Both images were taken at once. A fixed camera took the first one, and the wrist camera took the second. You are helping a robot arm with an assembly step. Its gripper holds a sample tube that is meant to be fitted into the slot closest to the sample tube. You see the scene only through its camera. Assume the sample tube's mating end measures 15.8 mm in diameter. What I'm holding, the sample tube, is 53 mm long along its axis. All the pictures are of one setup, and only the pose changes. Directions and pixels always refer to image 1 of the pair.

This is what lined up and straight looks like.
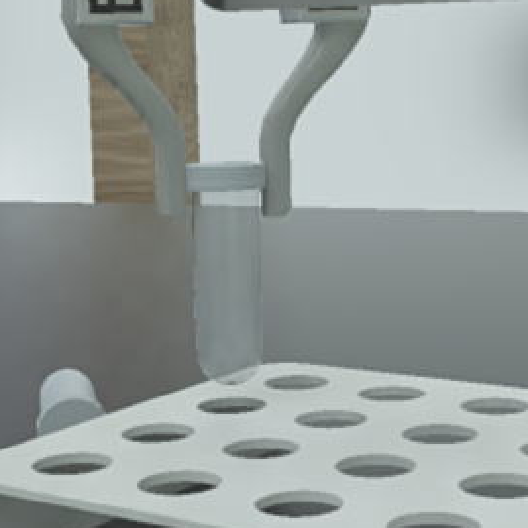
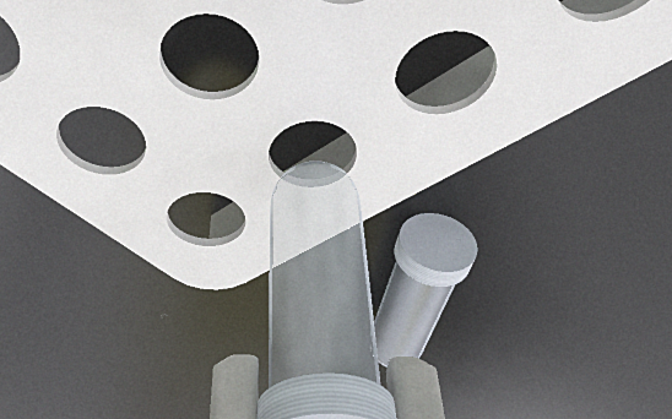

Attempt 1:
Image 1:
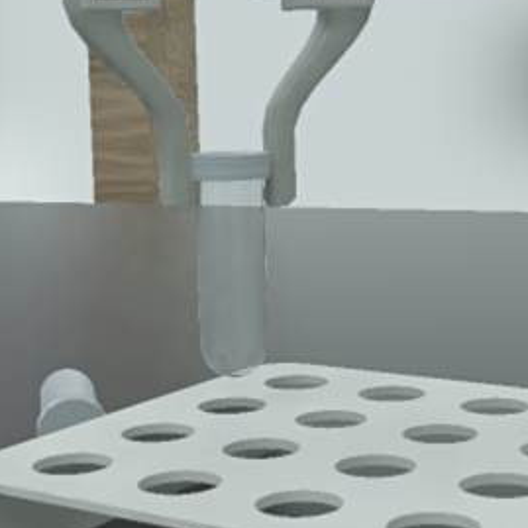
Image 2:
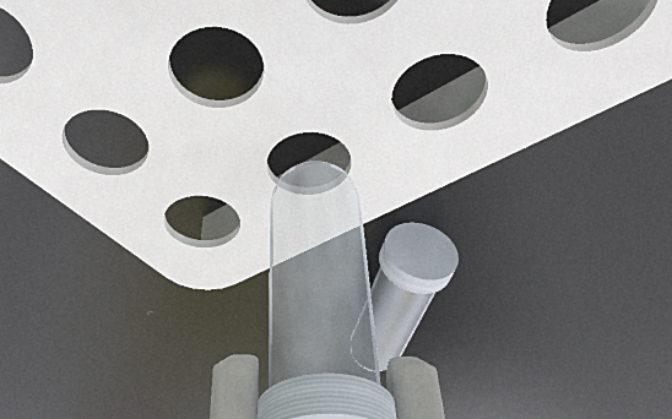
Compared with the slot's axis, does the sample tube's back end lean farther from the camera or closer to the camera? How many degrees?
0°
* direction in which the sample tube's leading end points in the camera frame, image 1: [0.02, 0.99, 0.11]
